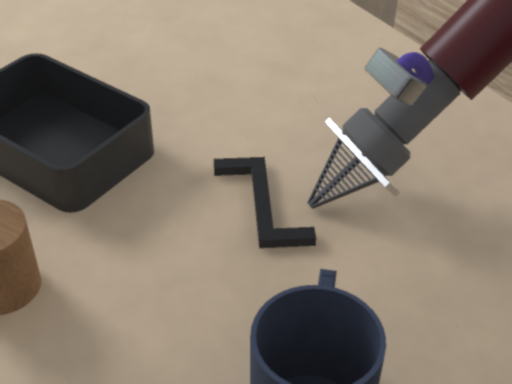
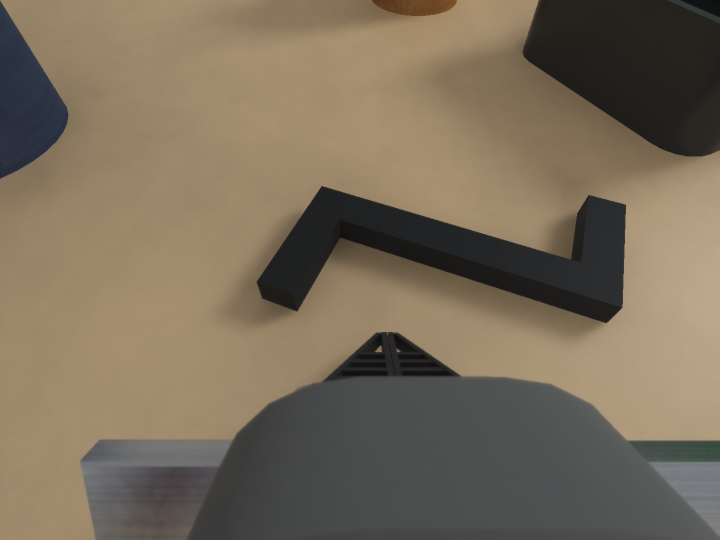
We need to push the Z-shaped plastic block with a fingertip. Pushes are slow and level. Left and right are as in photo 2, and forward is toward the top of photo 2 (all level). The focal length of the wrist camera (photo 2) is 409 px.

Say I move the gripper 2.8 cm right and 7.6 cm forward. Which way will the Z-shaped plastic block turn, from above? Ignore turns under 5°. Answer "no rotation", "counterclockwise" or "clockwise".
clockwise

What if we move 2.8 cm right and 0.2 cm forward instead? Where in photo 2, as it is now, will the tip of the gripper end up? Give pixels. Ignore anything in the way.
(472, 334)

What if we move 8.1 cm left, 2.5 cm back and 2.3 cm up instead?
(61, 386)

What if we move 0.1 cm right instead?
(391, 339)

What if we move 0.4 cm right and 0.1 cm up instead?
(398, 337)

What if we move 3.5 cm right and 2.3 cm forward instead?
(482, 280)

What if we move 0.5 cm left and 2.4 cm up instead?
(372, 299)
